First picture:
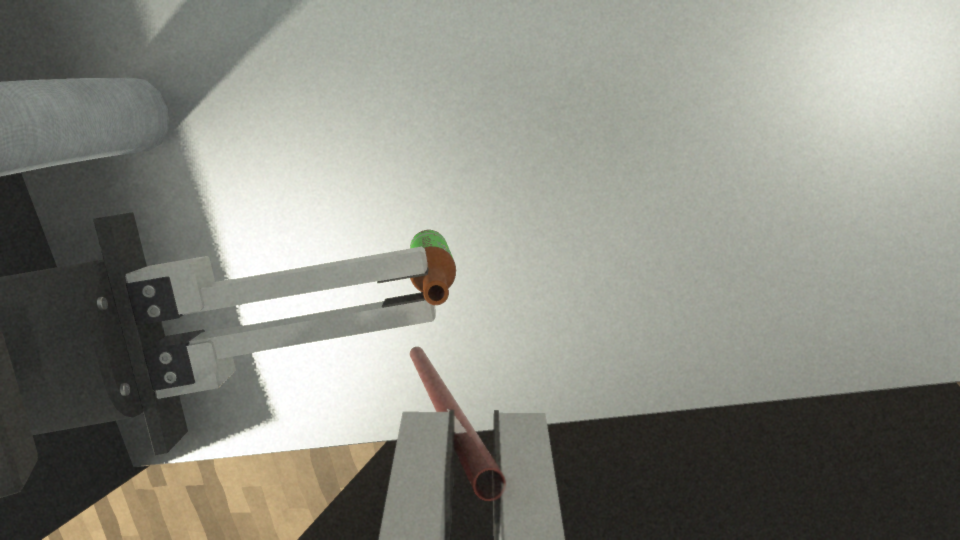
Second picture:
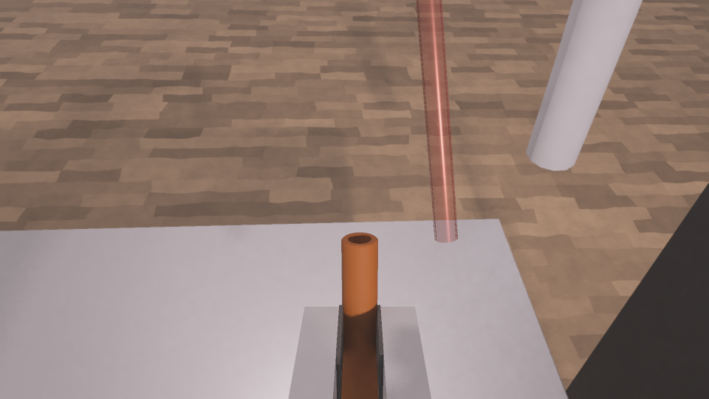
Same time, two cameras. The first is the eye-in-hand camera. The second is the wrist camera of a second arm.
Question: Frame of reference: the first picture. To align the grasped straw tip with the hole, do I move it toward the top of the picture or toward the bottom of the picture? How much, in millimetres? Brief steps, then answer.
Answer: Tip at (416, 353), hole at (436, 293)
Gap along the axis ≈ 4.8 mm
Pushed straight in, it lands at (416, 350)
Its miss has a component of 56.7 px toward the bottom of the picture
Scale that way ≈ 2.58 px/mm
Offset = 56.7 / 2.58 = 22.0 mm
=> 22.0 mm up
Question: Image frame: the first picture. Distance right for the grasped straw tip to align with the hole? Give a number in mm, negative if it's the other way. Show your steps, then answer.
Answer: Tip at (416, 353), hole at (436, 293)
Gap along the axis ≈ 4.8 mm
Pushed straight in, it lands at (416, 350)
Its miss has a component of 20.3 px left
Scale that way ≈ 2.64 px/mm
Offset = 20.3 / 2.64 = 7.7 mm
=> 7.7
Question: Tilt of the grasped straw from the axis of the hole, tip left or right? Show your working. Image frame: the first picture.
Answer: Tip at (416, 353)
50 mm back along its center line: (429, 377)
If it were straight, that would be at (417, 397)
The difference has a component of 12.9 px right
At about 3.31 px/mm, that's 12.9 / 3.31 = 3.9 mm
Its rear end leans asin(3.9 / 50) = 4° that way, so its tip points left
=> Left
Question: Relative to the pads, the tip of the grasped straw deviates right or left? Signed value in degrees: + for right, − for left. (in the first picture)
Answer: -9
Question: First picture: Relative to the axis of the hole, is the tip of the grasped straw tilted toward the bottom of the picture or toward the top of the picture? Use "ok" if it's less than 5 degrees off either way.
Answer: Down
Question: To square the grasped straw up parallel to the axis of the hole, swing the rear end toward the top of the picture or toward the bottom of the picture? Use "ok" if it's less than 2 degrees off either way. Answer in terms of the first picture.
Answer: Down
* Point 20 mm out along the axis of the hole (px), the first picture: (438, 303)
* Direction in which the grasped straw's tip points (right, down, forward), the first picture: [-0.18, -0.02, 0.98]
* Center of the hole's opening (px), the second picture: (359, 238)
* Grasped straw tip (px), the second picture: (446, 238)
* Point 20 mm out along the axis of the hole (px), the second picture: (359, 164)
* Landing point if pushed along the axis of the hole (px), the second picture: (445, 257)
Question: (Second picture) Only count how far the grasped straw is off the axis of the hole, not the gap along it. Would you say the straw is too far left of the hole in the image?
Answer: No
